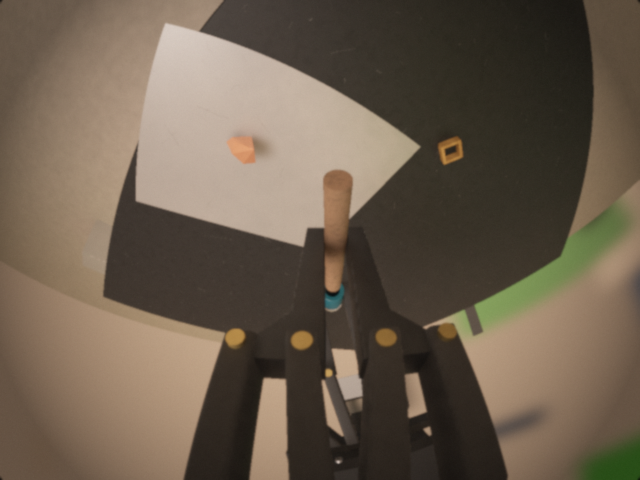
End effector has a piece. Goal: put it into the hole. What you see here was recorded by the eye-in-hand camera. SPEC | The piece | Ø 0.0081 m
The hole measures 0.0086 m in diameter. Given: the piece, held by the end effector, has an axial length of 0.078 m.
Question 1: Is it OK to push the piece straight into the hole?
Yes. It's lined up and straight, so push it straight in.

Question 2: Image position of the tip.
[333, 284]

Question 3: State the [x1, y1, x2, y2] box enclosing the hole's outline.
[325, 283, 340, 297]

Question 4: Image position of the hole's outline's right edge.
[340, 290]

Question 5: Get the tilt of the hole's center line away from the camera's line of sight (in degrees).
19 degrees

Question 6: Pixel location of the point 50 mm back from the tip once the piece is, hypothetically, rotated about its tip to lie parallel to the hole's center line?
[337, 235]

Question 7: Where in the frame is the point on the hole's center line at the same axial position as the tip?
[332, 284]

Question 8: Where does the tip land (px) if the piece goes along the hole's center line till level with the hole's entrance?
[332, 289]

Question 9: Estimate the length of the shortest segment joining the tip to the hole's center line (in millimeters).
0 mm
